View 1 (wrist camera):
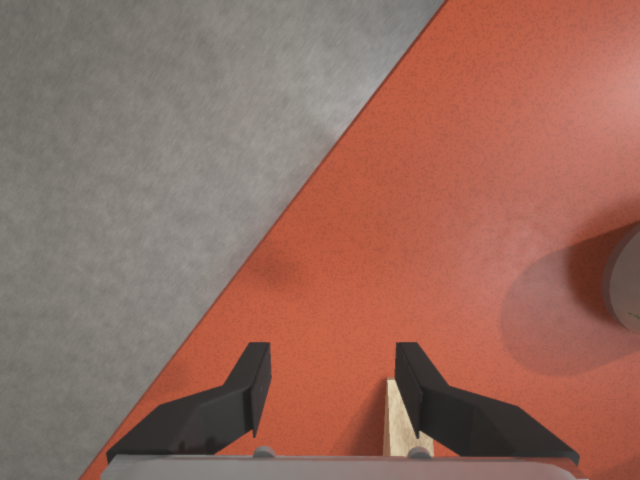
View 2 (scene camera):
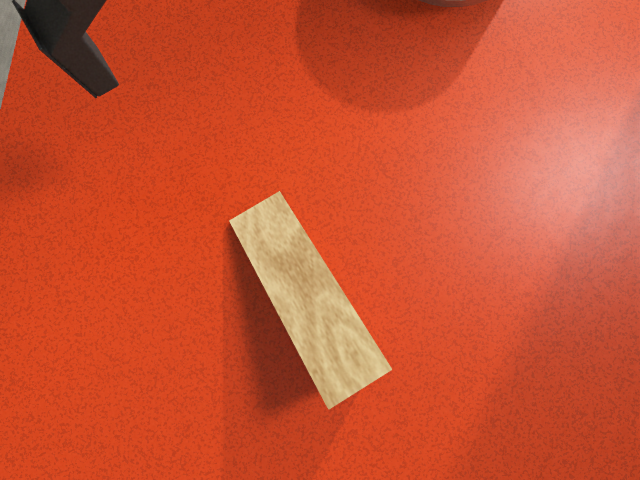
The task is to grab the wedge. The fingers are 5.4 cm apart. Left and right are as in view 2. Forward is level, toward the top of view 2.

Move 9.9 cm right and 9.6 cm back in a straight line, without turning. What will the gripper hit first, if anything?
Nothing
